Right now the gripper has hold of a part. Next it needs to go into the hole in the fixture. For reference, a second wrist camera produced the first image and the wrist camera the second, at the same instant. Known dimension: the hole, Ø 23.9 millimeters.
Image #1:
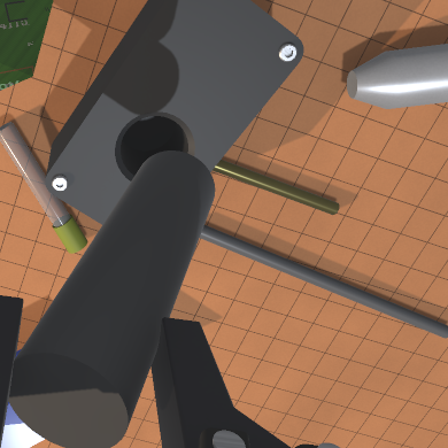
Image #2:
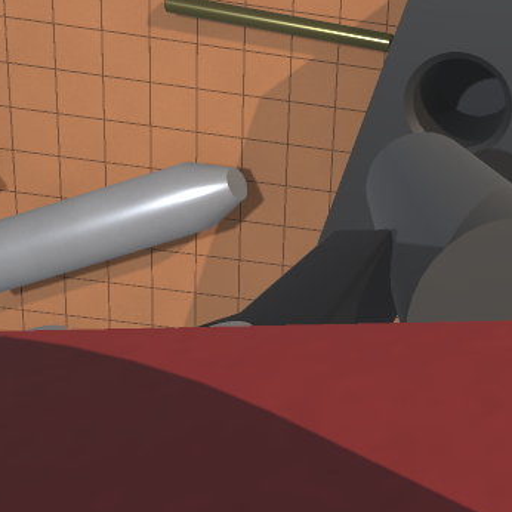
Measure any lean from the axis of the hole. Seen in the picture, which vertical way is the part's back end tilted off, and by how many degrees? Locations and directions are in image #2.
Up, 9°

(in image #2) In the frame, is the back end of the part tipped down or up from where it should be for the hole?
up

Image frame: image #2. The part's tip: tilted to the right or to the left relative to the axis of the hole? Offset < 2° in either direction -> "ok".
left

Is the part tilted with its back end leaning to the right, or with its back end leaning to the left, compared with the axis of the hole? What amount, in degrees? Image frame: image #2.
19° right

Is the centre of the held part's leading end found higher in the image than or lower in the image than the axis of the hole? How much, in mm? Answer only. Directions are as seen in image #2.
5.3 mm lower
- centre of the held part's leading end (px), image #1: [174, 187]
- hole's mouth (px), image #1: [154, 151]
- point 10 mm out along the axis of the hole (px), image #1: [157, 160]
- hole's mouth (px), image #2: [458, 105]
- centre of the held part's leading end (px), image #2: [423, 186]
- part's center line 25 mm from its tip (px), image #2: [440, 211]
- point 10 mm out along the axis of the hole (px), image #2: [451, 115]
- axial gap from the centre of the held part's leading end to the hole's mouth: 46.7 mm
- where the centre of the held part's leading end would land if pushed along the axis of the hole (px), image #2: [460, 125]
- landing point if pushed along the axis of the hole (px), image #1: [157, 136]

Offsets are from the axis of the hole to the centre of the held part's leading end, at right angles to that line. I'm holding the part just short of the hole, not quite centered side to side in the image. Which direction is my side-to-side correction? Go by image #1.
Leftward.

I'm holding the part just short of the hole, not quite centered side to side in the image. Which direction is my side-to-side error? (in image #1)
Rightward.
